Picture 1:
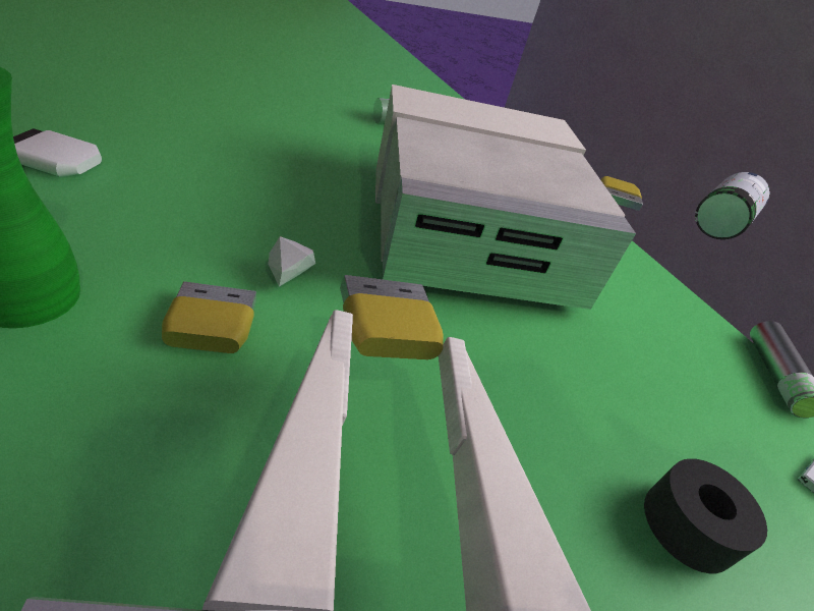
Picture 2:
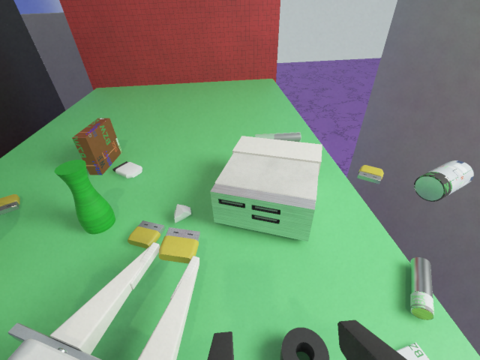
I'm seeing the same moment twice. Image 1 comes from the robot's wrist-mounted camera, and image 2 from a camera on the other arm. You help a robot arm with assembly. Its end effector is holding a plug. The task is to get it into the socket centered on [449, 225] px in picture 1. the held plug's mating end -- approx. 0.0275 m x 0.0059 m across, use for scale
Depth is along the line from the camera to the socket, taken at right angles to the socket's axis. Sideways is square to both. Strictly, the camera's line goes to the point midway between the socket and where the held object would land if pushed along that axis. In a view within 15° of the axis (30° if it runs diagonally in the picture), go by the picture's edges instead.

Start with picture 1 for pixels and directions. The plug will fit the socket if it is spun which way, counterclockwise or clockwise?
counterclockwise

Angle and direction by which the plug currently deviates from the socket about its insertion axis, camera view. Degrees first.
8° clockwise

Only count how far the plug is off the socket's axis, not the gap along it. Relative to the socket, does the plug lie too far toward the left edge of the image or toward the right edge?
It lies too far toward the left edge.

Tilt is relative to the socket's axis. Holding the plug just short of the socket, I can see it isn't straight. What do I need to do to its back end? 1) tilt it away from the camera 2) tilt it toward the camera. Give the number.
2

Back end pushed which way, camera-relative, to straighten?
Toward the camera.

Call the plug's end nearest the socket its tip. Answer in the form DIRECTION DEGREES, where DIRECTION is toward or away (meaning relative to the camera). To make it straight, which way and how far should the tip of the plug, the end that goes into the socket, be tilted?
away 4

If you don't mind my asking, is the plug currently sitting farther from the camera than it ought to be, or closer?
closer

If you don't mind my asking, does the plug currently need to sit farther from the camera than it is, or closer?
farther

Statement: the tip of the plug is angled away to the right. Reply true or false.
false
